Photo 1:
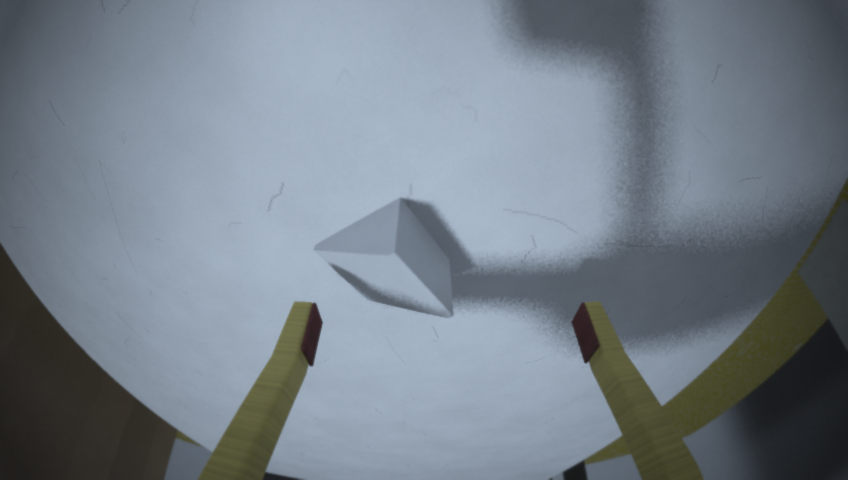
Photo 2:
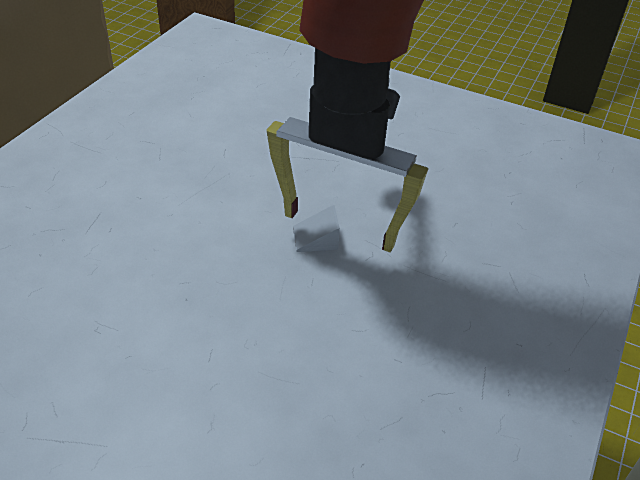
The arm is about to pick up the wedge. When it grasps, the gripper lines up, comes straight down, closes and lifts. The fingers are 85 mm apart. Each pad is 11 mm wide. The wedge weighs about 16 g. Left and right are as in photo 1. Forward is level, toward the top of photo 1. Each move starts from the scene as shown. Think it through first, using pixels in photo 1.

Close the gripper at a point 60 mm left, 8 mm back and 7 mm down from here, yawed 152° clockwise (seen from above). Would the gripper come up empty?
Open fingertips: [223, 330] and [380, 272]
Their height above the table: 17 mm
Way in: a finger hits the wedge at [393, 269].
Answer: Yes

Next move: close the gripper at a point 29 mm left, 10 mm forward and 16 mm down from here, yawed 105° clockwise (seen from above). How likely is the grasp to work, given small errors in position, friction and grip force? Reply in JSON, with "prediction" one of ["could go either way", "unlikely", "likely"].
Open fingertips: [349, 328] and [391, 141]
Their height above the table: 9 mm
Way in: clear.
The fingers overlap it by 16 mm from their tips.
They meet a corner or a slope.
That's too steep for friction to hold.
Answer: {"prediction": "unlikely"}
